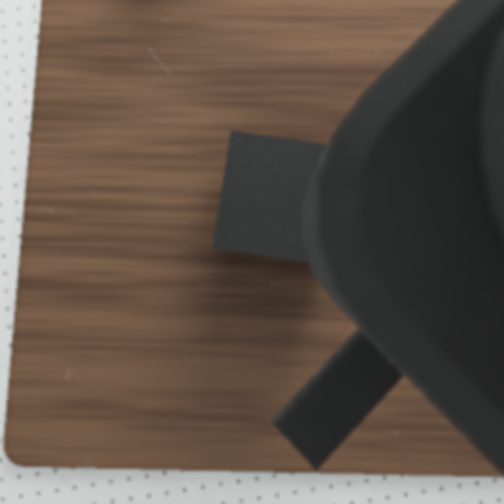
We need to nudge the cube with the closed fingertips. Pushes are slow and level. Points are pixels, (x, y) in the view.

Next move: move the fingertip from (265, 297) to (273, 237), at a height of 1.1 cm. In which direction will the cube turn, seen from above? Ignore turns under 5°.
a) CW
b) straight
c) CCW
b

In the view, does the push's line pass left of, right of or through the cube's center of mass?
Through it

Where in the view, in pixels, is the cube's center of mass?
(279, 199)

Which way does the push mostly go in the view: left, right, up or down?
up
